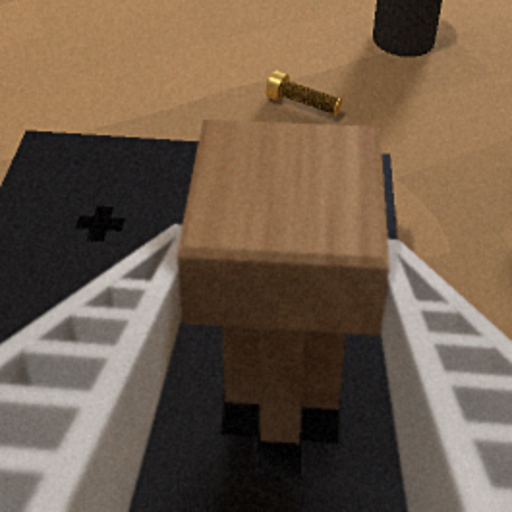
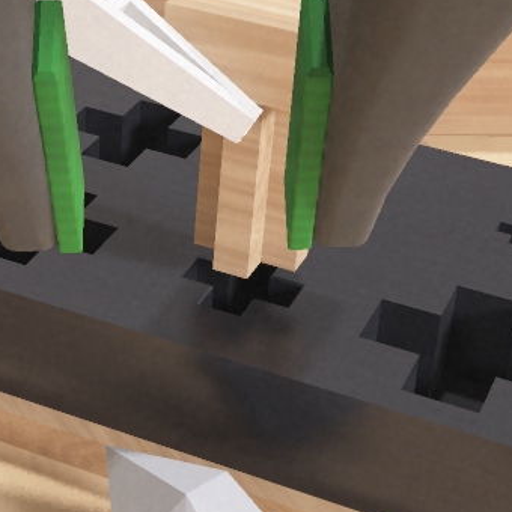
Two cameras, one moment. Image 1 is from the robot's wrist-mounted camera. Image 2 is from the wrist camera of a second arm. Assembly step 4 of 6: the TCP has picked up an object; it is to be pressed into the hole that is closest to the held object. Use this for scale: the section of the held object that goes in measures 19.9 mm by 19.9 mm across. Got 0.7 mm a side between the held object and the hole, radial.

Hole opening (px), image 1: (280, 417)
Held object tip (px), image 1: (282, 388)
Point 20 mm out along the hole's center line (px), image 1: (285, 350)
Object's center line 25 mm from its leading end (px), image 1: (284, 298)
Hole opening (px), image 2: (241, 280)
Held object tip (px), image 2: (250, 249)
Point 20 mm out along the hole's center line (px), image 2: (249, 187)
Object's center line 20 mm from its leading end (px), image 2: (259, 152)
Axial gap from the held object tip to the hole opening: 7 mm
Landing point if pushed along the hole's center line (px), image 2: (247, 282)
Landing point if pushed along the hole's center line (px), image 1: (281, 411)
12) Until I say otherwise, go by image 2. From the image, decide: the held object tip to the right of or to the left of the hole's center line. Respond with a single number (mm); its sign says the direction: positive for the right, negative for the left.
1
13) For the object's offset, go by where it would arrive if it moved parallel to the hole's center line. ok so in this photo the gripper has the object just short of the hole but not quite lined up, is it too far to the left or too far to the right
too far to the right
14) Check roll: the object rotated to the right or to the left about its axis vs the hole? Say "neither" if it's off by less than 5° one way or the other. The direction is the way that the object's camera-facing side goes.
neither
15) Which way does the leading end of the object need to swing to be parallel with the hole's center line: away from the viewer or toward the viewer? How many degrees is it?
1° away
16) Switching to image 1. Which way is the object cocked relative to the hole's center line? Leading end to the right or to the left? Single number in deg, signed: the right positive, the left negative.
2
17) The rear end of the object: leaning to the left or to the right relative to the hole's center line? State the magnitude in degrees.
2° left
